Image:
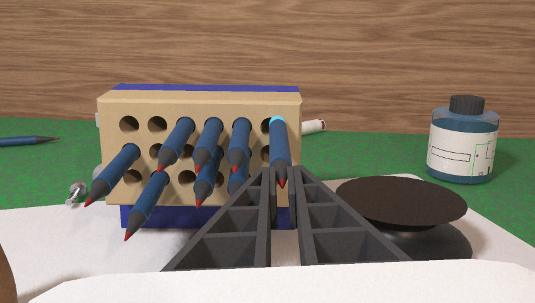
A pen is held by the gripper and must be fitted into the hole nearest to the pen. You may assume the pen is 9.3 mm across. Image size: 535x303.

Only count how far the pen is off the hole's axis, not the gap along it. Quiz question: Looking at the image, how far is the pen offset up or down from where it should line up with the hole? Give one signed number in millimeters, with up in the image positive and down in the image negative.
+2.2 mm
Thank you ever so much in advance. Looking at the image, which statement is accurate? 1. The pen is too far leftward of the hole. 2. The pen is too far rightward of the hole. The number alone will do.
2
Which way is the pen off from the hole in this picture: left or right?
right
